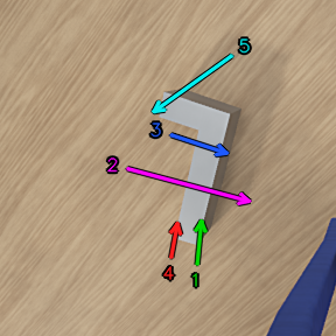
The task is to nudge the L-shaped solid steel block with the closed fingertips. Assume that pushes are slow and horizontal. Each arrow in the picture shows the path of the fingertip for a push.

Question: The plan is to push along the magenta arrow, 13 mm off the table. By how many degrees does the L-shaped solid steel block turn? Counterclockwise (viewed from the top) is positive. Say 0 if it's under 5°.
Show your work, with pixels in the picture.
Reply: The push goes from [128, 168] to [248, 201].
In the picture, it goes mostly right.
The center of mass is at [204, 160].
The push's line passes below the center of mass.
Pushing right, below the center of mass, turns it counterclockwise.
Answer: 49
